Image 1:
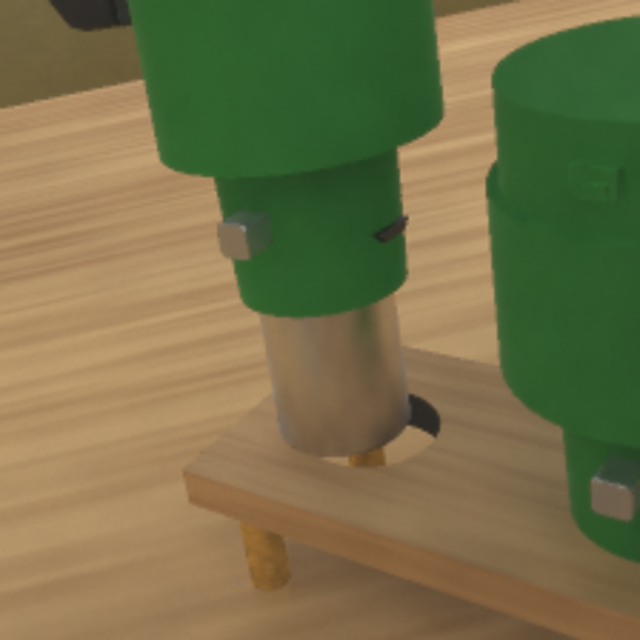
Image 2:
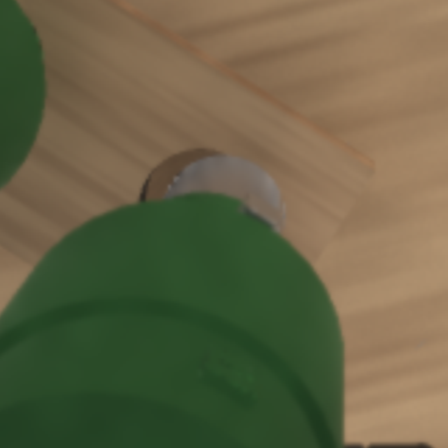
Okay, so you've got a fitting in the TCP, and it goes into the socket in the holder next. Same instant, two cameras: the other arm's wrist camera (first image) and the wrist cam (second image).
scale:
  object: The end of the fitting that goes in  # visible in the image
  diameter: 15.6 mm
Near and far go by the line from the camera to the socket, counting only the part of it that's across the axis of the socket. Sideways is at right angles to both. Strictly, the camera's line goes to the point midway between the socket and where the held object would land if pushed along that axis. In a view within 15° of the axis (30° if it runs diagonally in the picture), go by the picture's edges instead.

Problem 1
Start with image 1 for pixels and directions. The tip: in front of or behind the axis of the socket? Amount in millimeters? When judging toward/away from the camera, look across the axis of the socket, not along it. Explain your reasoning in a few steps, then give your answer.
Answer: Image 1: tip at x=345, y=424, socket at x=372, y=426
Image 2: tip at x=224, y=212, socket at x=200, y=210
Let g be the gap along the axis, d the offset away from image 1's camera, and s the offset to the right in image 1
s ≈ -3.1 mm
In image 1 it looks 0.7 mm out along the axis: 0.83 g + 0.56 d + 0.01 s = 0.7
In image 2 it looks -1.1 mm out along the axis: 0.32 g + 0.8 d + 0.5 s = -1.1
Solving: g = 0.7 mm, d = 0.3 mm
Answer: 0.3 mm behind
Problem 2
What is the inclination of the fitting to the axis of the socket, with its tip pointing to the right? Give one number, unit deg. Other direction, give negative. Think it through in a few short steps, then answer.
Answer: Tip at x=345, y=424
30 mm back along its center line: x=308, y=184
If it were straight, that would be at x=309, y=191
The difference has a component of 0.8 px to the left
At about 9.27 px/mm, that's 0.8 / 9.27 = 0.1 mm
Its back end leans asin(0.1 / 30) = 0° that way
Answer: 0
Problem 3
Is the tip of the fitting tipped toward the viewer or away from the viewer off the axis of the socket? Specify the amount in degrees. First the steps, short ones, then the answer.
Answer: If it were straight, the fitting would be seen about 56° from end-on
It's seen about 61° from end-on
Its back end leans 61 - 56 = 5° away from the viewer, so its tip points toward the viewer
Answer: 5 degrees toward
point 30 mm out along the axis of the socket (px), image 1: x=340, y=194
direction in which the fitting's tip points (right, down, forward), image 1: [0.16, 0.91, 0.37]
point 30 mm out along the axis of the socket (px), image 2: x=151, y=302
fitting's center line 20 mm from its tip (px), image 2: x=201, y=283
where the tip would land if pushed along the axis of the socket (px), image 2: x=225, y=211
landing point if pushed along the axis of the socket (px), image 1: x=346, y=429
